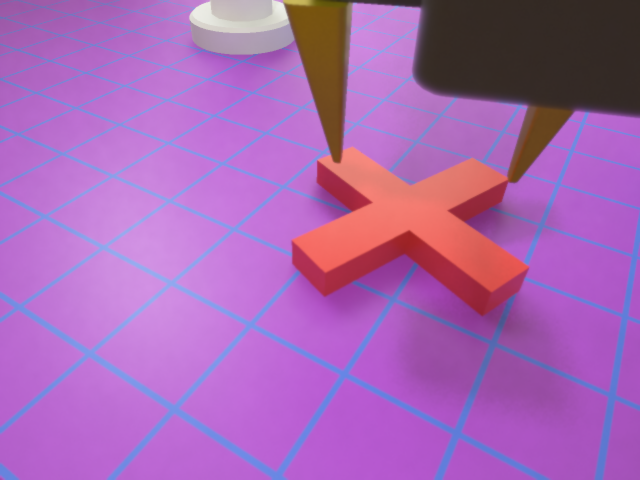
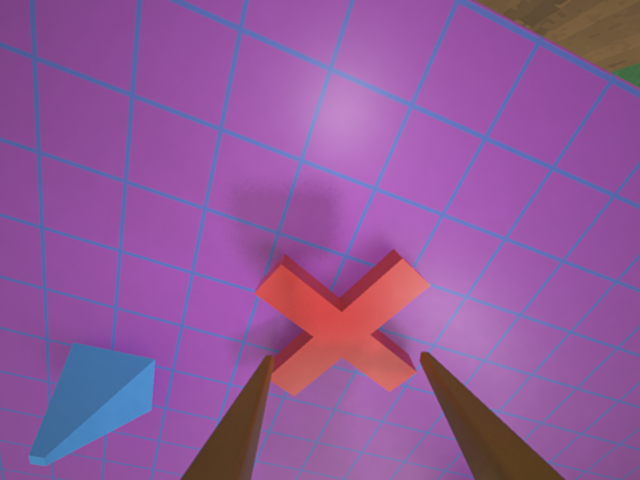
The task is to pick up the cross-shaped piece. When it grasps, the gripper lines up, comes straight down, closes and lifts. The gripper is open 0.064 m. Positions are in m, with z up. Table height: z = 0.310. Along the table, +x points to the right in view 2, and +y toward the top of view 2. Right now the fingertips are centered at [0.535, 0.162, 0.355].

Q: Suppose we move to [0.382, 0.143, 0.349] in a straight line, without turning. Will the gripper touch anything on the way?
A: No.
